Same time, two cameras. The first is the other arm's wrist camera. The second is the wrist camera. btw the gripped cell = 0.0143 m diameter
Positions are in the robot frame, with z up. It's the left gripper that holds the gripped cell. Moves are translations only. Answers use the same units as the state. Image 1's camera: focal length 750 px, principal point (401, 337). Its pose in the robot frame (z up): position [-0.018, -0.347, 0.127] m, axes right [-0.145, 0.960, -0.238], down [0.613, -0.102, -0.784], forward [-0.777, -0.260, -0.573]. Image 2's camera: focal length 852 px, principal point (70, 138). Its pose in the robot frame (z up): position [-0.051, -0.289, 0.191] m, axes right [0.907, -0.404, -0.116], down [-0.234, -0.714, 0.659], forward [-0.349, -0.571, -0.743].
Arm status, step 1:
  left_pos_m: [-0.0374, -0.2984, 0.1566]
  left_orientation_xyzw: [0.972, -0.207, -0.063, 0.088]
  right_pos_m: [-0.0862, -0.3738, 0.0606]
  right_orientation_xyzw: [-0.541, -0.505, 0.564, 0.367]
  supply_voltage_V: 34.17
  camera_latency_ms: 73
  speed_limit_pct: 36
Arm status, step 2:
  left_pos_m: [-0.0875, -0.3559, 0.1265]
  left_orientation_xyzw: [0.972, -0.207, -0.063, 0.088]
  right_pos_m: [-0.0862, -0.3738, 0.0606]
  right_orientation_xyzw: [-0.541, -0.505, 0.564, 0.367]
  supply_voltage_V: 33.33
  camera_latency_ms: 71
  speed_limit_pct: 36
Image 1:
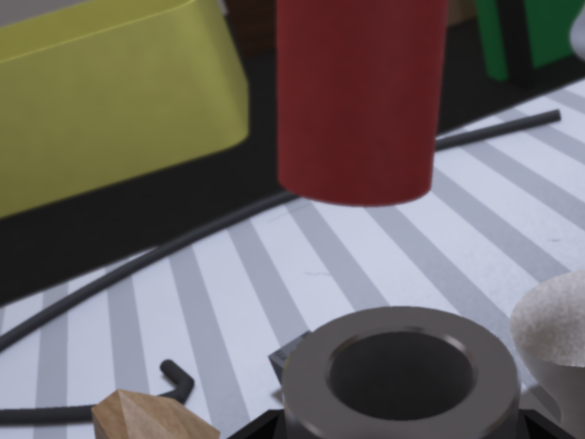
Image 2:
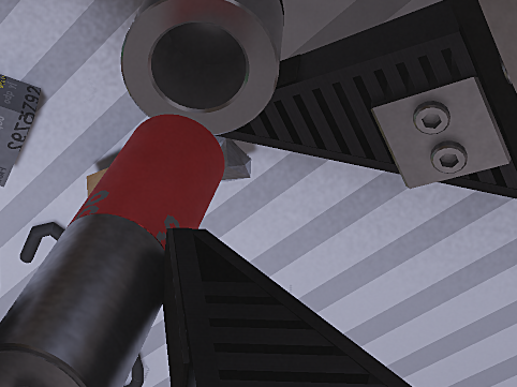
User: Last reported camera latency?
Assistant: 71 ms

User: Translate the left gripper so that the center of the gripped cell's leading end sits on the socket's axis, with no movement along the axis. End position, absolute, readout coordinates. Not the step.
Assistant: [-0.0853, -0.3513, 0.1255]

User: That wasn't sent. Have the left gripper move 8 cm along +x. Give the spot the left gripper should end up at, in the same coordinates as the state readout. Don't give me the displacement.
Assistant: [-0.0075, -0.3559, 0.1265]
